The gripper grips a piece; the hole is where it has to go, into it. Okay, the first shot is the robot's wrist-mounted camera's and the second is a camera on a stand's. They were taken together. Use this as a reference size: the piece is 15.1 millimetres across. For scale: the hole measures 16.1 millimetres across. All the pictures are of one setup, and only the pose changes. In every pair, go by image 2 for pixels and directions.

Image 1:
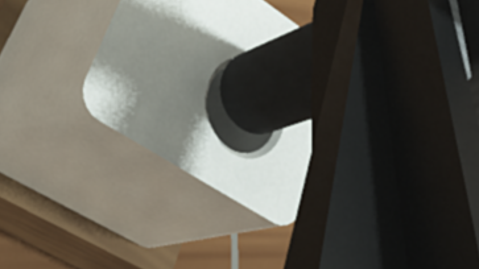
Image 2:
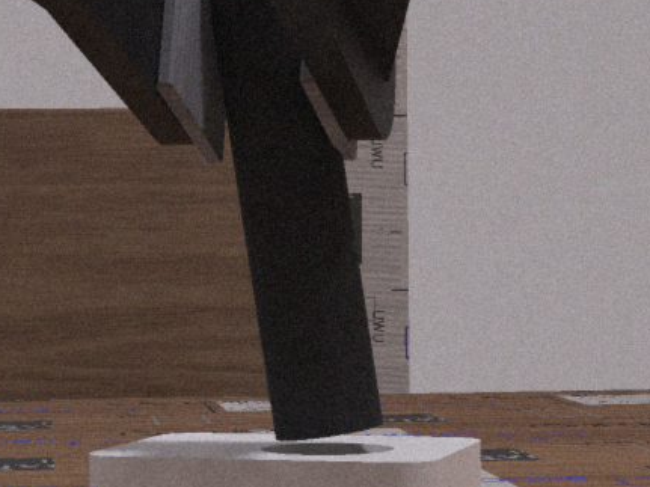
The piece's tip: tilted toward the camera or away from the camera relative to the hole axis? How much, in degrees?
Away, 1.2°
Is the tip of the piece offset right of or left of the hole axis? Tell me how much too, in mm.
Right, 0.3 mm
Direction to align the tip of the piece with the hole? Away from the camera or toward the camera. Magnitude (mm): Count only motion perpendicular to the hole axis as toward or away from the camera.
Toward, 2.4 mm
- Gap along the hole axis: 2.2 mm

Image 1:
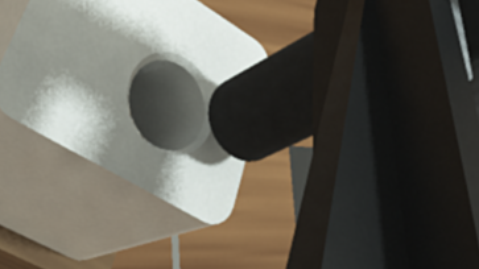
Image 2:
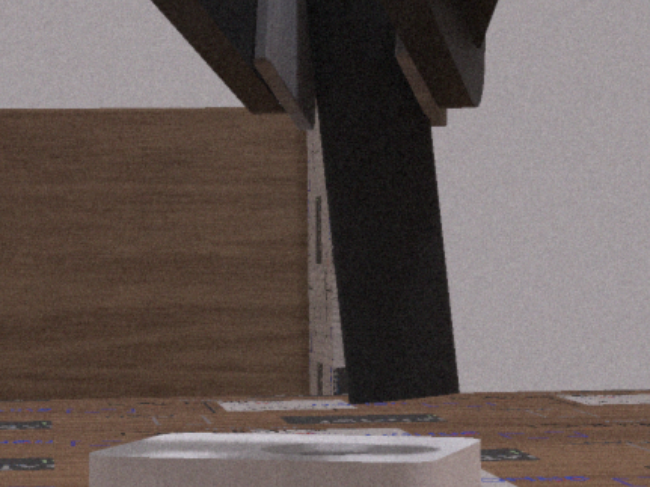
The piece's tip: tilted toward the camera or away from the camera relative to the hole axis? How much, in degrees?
Toward, 2.4°
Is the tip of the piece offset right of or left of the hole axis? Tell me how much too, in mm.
Right, 10.6 mm
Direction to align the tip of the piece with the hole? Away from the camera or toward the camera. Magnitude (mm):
Away, 2.2 mm
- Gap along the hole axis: 7.1 mm

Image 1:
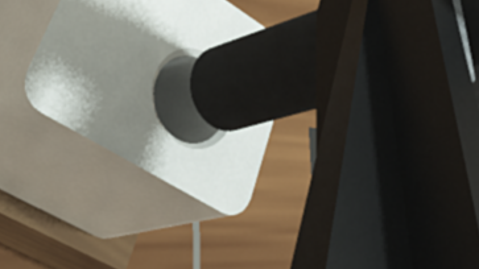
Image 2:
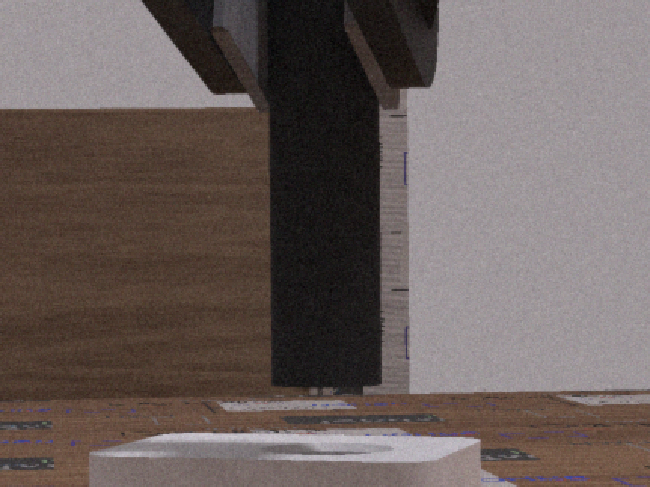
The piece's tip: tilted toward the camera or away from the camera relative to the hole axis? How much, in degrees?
0.0°
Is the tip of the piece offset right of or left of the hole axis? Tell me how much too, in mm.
0.0 mm
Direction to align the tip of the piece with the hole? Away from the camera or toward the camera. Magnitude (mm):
0.0 mm
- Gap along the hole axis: 8.9 mm

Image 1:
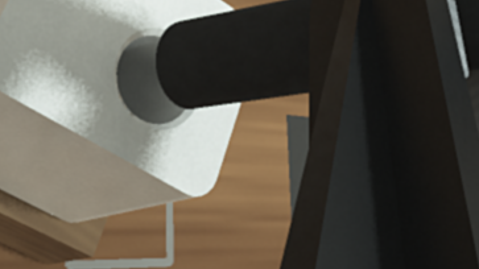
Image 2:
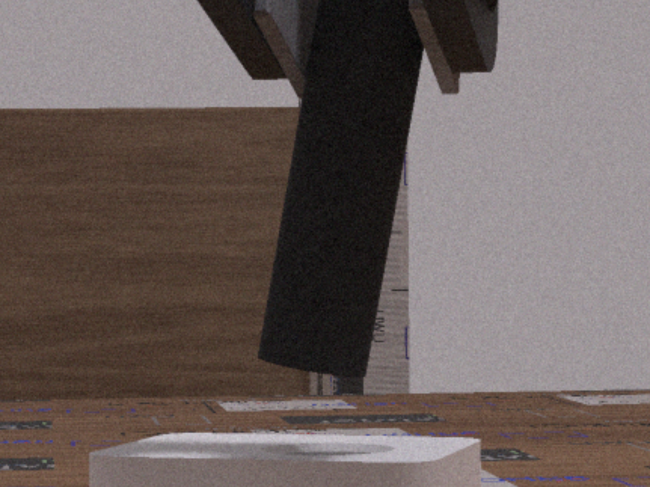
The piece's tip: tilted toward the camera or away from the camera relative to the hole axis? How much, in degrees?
Away, 2.4°
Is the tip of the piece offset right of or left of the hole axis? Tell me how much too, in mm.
Left, 2.1 mm
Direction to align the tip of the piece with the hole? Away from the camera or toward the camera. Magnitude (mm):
Away, 0.5 mm
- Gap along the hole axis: 11.4 mm

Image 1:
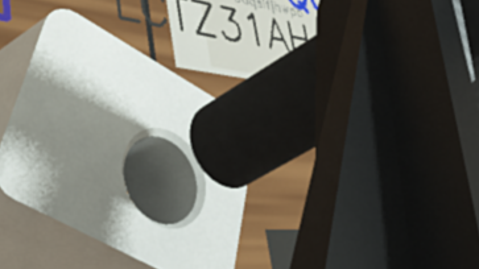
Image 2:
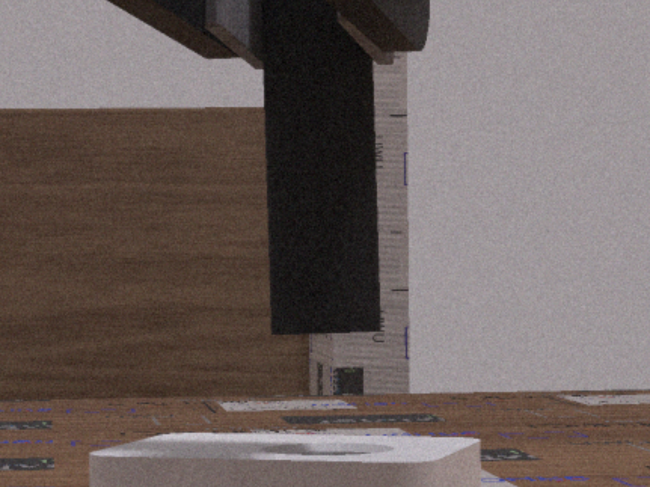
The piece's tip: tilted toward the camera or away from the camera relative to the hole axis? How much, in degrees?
Toward, 1.6°
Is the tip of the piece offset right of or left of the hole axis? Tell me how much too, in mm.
0.0 mm
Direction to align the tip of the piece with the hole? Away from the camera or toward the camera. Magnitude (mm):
0.0 mm
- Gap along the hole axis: 16.0 mm

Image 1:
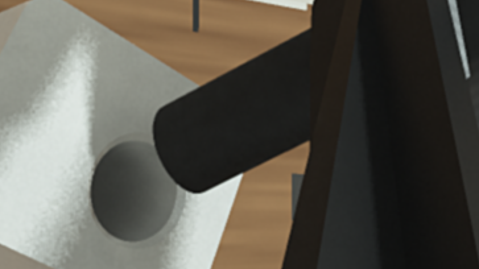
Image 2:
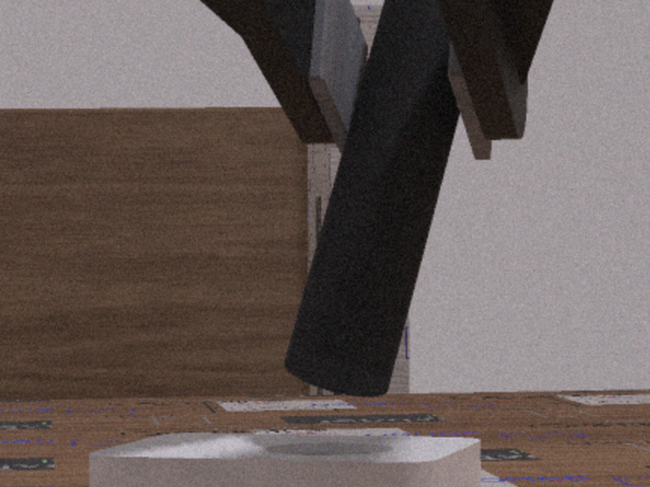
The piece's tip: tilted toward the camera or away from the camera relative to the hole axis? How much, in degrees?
Toward, 21.5°
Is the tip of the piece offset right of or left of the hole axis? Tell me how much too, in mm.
Right, 1.3 mm
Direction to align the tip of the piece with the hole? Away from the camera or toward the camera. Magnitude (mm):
Toward, 5.9 mm
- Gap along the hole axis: 9.6 mm
